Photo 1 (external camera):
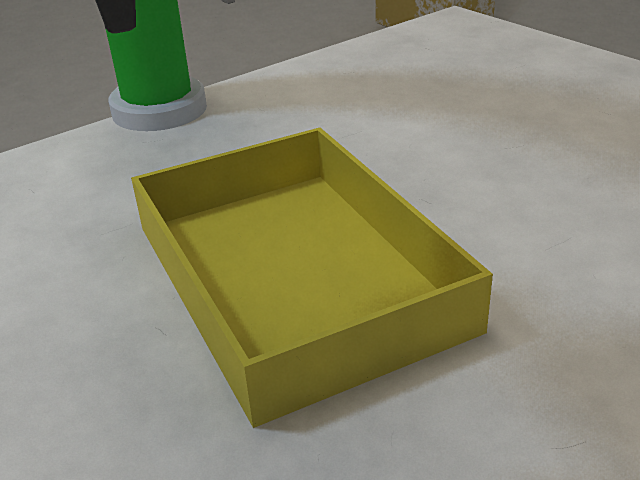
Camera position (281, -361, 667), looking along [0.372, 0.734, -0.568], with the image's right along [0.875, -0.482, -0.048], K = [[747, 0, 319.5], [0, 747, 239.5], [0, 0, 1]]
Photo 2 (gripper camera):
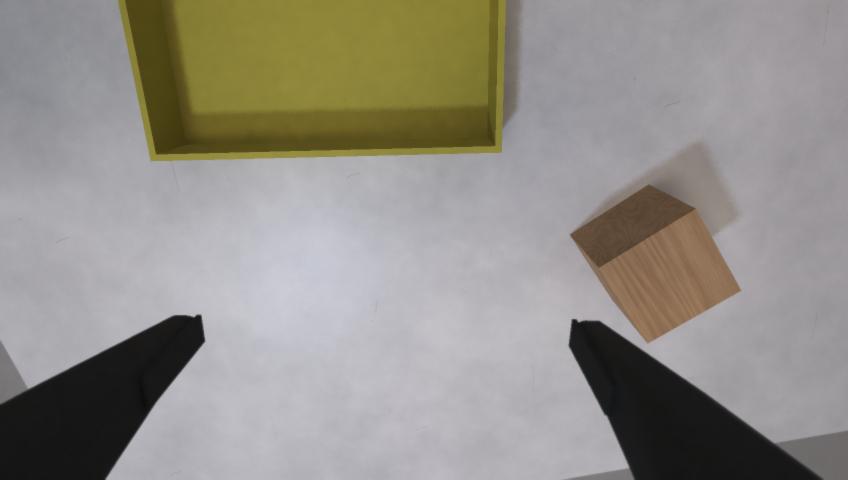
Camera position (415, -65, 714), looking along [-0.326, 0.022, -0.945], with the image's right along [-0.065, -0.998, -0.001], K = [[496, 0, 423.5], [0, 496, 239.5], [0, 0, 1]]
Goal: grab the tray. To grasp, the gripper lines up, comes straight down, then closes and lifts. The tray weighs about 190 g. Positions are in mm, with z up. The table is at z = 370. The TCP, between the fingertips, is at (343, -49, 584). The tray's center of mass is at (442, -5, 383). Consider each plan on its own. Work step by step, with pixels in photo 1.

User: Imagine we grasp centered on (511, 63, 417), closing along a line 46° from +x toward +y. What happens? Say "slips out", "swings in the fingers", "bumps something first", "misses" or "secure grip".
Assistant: Open fingertips: (312, 181) and (350, 112)
Their height above the table: 47 mm
Way in: clear.
Between the pads: nothing. They close 4 mm short of it.
Answer: misses

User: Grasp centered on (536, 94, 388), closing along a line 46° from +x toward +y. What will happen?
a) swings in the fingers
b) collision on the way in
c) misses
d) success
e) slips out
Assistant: Open fingertips: (324, 188) and (358, 124)
Their height above the table: 18 mm
Way in: clear.
The fingers overlap it by 26 mm from their tips.
Width at the pads: 15 mm
Once gripped, the pads press on it about 20° from head-on.
Weight: about 190 g
Center of mass: (294, 259), 109 mm horizontally from the middle of where it's gripped
The pads can hold that.
Answer: d

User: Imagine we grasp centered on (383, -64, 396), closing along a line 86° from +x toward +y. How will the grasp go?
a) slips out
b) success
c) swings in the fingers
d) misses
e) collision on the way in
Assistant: Open fingertips: (216, 275) and (283, 392)
Their height above the table: 26 mm
Way in: clear.
The fingers overlap it by 18 mm from their tips.
Width at the pads: 4 mm
Once gripped, the pads press on it head-on.
Weight: about 190 g
Center of mass: (294, 259), 119 mm horizontally from the middle of where it's gripped
The pads can hold that.
Answer: b

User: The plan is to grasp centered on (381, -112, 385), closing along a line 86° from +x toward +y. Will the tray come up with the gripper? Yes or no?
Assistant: Open fingertips: (248, 335) and (328, 477)
Their height above the table: 15 mm
Way in: clear.
The fingers overlap it by 29 mm from their tips.
Width at the pads: 4 mm
Once gripped, the pads press on it head-on.
Weight: about 190 g
Center of mass: (294, 259), 119 mm horizontally from the middle of where it's gripped
The pads can hold that.
Answer: Yes
